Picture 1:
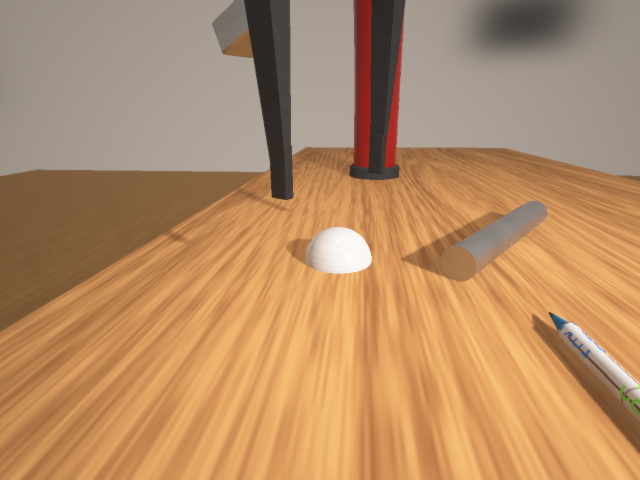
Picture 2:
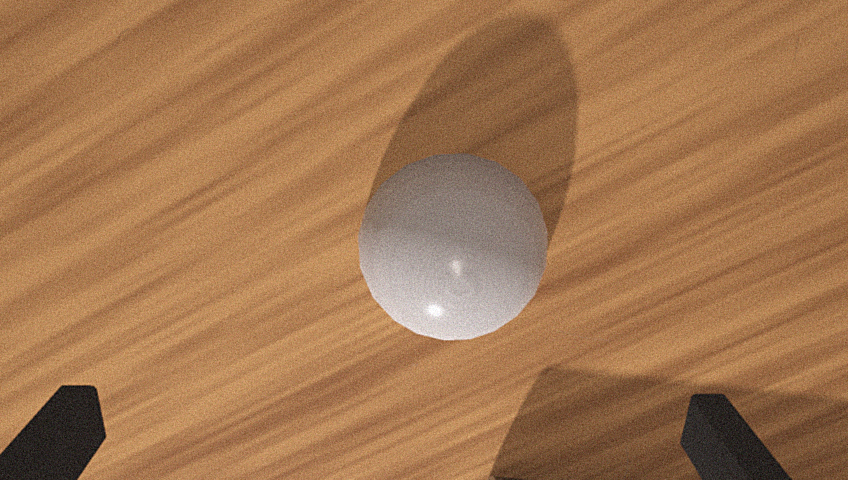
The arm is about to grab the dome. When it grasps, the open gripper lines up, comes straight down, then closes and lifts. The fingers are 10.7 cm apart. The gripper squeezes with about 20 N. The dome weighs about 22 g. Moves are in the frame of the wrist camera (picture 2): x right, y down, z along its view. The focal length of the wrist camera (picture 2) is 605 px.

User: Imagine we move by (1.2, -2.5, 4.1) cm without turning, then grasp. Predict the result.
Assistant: It slips out of the fingers as they lift.

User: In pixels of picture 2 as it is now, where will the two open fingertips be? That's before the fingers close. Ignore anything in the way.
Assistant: (240, 264) and (663, 273)

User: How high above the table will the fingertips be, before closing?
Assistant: 1.6 cm
